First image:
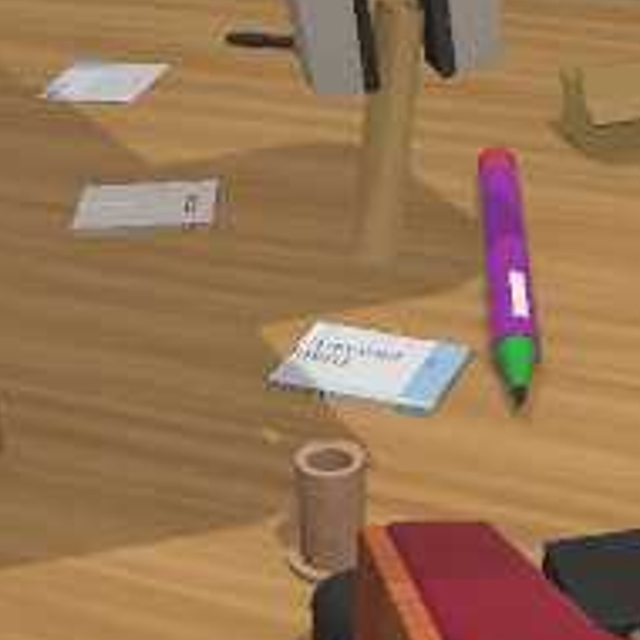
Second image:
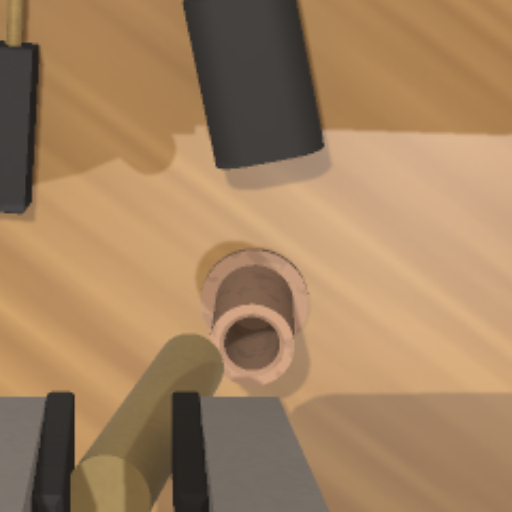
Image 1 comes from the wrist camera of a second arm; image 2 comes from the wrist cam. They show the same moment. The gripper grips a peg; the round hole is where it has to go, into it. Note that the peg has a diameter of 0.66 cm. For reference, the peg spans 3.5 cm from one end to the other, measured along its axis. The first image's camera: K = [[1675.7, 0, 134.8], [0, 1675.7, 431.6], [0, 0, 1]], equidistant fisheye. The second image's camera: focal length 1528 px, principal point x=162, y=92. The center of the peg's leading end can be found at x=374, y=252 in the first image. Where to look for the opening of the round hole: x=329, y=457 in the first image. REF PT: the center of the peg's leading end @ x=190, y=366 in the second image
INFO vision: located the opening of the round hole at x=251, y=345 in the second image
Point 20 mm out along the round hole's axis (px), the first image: x=324, y=341
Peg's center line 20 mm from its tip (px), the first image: x=389, y=115
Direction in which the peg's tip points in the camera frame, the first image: [-0.03, 0.84, 0.55]
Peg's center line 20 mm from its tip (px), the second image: x=148, y=433
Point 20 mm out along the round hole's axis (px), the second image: x=248, y=404
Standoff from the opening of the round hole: 38.3 mm
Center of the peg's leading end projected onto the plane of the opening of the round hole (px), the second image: x=209, y=260
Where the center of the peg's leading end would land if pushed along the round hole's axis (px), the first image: x=381, y=489
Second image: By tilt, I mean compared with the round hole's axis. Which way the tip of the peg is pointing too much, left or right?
It points too much to the right.
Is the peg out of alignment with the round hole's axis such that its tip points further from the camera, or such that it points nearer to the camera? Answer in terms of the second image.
Further
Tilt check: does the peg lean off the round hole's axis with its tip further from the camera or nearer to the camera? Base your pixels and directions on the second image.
Further
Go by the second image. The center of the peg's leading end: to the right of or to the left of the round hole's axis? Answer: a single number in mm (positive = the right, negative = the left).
-6.3
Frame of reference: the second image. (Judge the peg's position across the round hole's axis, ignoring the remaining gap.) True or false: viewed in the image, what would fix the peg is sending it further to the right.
True
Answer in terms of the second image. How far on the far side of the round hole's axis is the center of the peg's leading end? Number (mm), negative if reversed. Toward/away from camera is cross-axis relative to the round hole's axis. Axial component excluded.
-10.1
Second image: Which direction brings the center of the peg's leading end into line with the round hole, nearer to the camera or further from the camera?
Further
